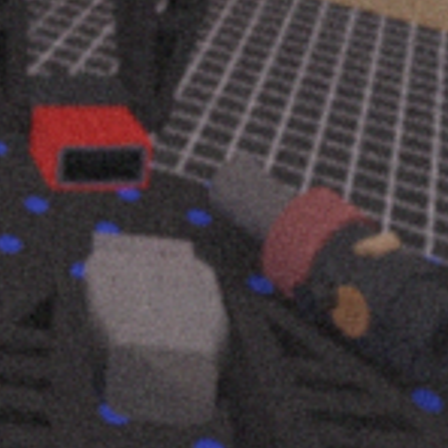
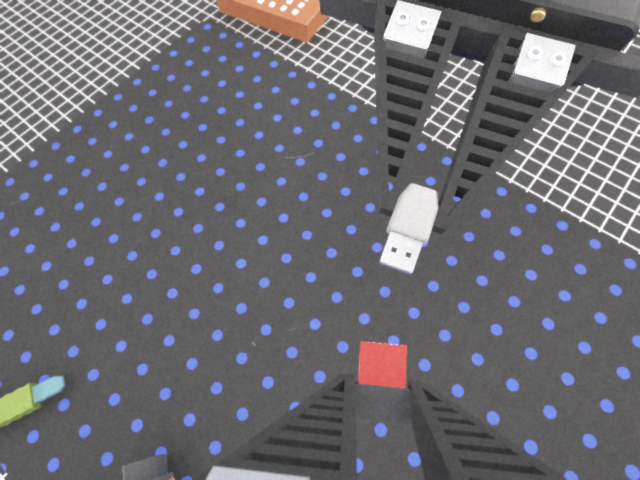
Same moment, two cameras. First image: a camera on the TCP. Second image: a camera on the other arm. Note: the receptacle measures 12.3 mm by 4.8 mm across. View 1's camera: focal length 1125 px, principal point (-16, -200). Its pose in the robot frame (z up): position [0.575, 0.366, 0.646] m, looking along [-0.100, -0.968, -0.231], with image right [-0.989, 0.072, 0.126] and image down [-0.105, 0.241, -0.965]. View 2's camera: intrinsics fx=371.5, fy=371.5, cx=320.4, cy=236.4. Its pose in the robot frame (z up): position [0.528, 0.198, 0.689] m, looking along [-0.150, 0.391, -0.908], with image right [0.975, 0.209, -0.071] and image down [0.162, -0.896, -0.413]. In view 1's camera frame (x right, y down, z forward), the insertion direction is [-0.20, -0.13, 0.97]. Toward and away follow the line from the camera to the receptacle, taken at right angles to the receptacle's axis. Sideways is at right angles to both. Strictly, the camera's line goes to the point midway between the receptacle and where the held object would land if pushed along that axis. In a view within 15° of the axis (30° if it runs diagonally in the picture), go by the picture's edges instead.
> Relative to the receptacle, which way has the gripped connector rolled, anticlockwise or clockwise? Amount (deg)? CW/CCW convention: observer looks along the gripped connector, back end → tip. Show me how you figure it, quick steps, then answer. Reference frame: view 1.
Across its tip, its midline runs from (92, 249) to (189, 259)
Matched to the receptacle, that would run from (92, 249) to (189, 259)
So it's rolled about 0°
=> 0 deg
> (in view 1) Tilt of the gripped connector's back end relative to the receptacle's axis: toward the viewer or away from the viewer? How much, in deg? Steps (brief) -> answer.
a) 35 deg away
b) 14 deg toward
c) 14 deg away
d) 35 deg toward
Tip at (140, 254)
30 mm back along its center line: (159, 379)
If it were straight, that would be at (242, 412)
The difference has a component of 65.7 px toward the viewer
At about 8.74 px/mm, that's 65.7 / 8.74 = 7.5 mm
Its back end leans asin(7.5 / 30) = 14° that way, so its tip points away from the viewer
=> b
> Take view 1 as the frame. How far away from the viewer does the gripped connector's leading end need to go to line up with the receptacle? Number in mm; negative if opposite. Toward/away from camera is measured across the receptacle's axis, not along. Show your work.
View 1: tip at (140, 254), receptacle at (102, 165)
View 2: tip at (395, 268), receptacle at (382, 343)
Let g be the gap along the axis, d the offset away from view 1's camera, and s the offset to the right in view 1
s ≈ -2.2 mm
In view 1 it looks 11.2 mm out along the axis: 0.51 g + 0.86 d + 0.01 s = 11.2
In view 2 it looks 26.5 mm out along the axis: 1.0 g - 0.02 d + 0.02 s = 26.5
Solving: g = 26.5 mm, d = -2.7 mm
=> +2.7
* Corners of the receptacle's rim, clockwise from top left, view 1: (63, 150), (143, 149), (140, 180), (60, 181)
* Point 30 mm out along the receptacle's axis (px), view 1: (176, 274)
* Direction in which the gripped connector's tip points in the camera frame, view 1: [0.08, -0.01, 1.00]
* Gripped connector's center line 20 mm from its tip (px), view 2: (413, 217)
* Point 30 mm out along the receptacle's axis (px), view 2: (385, 258)
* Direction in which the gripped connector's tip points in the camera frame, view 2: [-0.36, 0.92, -0.15]
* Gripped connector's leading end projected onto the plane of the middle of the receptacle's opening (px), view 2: (392, 344)
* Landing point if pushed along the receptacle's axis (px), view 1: (80, 160)
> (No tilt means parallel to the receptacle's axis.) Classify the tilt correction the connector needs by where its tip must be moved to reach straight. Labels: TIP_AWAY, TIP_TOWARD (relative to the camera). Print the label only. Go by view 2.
TIP_TOWARD
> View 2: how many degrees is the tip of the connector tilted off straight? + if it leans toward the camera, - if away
-4°
